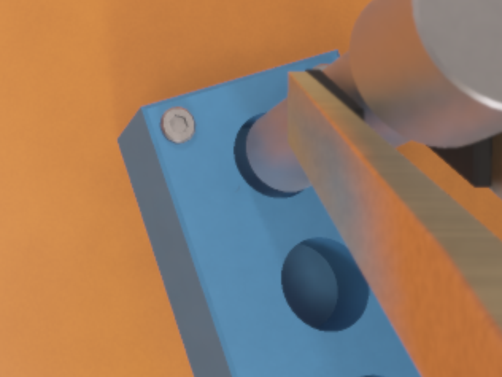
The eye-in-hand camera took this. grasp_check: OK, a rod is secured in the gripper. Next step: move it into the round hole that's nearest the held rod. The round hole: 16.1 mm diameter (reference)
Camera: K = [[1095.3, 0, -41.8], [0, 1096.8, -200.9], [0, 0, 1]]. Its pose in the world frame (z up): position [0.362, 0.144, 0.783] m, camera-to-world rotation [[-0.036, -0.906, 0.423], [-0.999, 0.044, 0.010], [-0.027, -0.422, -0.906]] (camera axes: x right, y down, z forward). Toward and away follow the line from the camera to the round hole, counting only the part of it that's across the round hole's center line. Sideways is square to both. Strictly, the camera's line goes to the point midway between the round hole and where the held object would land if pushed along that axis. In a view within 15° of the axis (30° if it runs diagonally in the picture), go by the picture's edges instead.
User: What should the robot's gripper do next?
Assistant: It's lined up and straight, so slide it straight in.
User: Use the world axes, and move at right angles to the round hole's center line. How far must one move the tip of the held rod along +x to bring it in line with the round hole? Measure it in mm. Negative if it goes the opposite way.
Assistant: 0.5
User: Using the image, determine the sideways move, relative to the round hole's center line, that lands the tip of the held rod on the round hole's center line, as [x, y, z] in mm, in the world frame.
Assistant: [0.5, -0.4, 0.0]
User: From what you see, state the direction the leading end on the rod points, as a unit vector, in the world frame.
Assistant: [-0.02, 0.02, -1.00]
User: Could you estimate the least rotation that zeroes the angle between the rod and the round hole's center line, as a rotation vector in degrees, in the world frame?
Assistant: [-1, -1, 0]
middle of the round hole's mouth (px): (275, 154)
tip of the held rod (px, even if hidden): (282, 152)
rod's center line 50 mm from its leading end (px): (369, 100)
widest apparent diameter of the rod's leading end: 60 px
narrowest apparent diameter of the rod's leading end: 52 px
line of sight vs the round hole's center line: 15 deg
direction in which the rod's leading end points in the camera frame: [0.01, 0.44, 0.90]
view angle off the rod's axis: 17 deg
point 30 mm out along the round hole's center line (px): (317, 131)
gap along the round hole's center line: 6.7 mm
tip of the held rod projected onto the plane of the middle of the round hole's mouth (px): (274, 157)
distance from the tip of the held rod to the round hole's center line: 0.6 mm
